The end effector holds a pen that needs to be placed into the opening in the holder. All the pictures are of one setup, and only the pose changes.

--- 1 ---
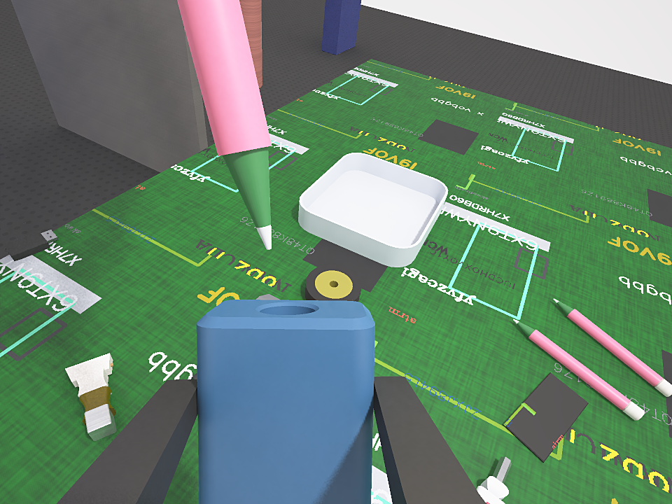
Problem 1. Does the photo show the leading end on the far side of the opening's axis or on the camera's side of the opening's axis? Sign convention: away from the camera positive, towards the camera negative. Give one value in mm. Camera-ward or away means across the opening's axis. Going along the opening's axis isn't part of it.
-4.3

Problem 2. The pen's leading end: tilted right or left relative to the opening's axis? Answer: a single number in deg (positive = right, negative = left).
+12.9
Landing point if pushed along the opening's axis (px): [269, 312]

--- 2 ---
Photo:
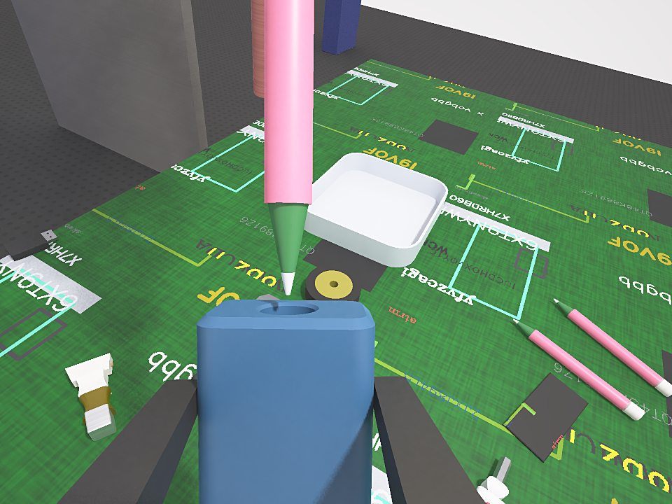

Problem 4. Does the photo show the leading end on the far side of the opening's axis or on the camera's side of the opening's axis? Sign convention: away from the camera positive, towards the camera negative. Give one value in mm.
0.0

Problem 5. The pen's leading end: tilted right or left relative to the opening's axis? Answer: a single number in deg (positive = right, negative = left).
0.0
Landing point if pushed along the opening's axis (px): [287, 308]

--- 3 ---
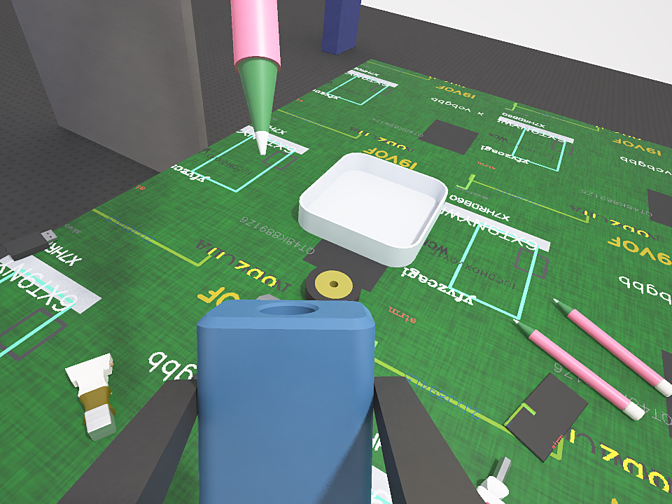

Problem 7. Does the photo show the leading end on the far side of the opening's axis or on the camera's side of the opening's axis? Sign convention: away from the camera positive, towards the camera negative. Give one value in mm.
+5.2

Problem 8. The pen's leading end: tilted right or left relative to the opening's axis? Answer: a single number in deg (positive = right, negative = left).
+3.4
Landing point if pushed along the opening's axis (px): [263, 303]

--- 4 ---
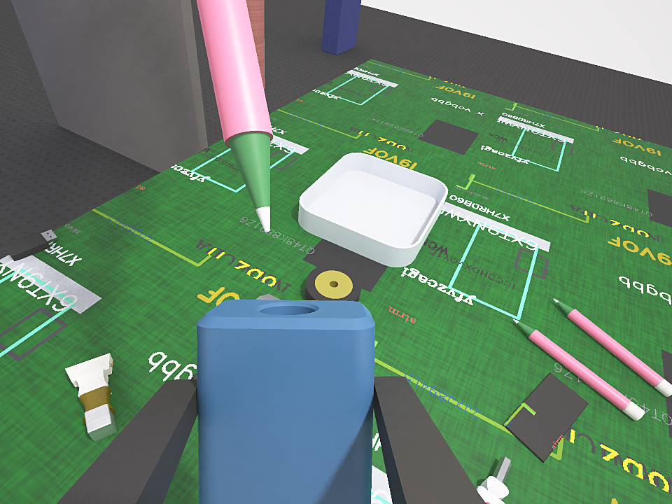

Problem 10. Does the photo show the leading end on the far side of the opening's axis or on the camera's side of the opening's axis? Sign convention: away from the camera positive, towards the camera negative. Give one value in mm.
-2.1

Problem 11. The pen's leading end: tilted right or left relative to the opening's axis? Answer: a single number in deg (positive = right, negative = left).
+11.3
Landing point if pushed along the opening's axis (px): [267, 310]

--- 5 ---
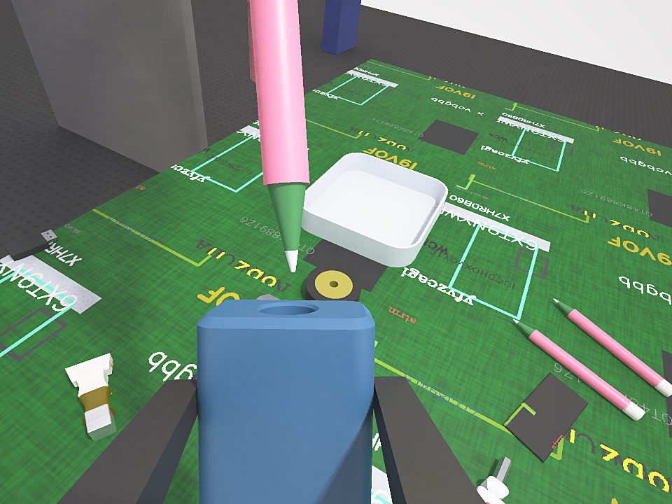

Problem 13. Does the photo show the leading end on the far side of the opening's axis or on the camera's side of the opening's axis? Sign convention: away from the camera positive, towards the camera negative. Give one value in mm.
+4.2

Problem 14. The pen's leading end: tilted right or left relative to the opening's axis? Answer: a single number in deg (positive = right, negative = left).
+4.4
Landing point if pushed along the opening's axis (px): [292, 304]

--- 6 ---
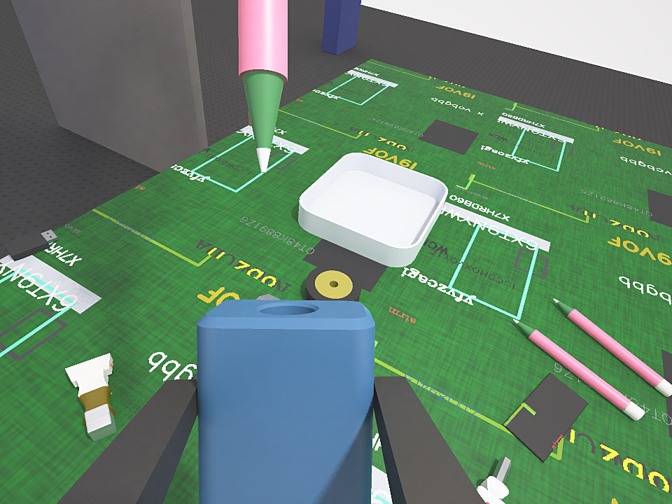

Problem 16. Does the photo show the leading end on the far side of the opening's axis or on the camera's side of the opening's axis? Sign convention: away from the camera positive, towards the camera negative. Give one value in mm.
+1.9

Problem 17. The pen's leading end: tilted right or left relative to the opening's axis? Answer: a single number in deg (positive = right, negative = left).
+0.1
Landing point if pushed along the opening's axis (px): [263, 306]
